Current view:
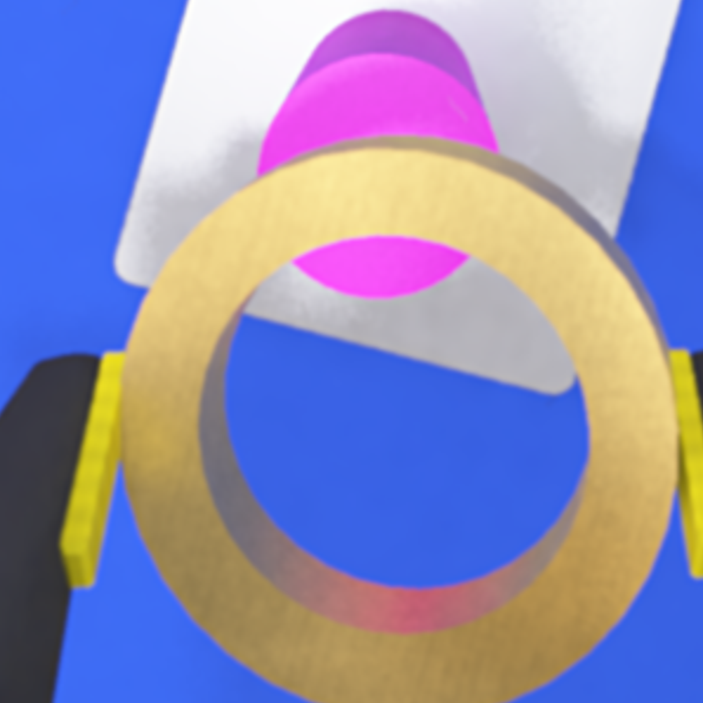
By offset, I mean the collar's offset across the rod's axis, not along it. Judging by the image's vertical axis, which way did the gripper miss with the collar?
Down

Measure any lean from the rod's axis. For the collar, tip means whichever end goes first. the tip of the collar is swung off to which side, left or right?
right

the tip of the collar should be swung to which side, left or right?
left

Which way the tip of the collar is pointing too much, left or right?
It points too much to the right.

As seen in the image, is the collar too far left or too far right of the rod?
Too far right
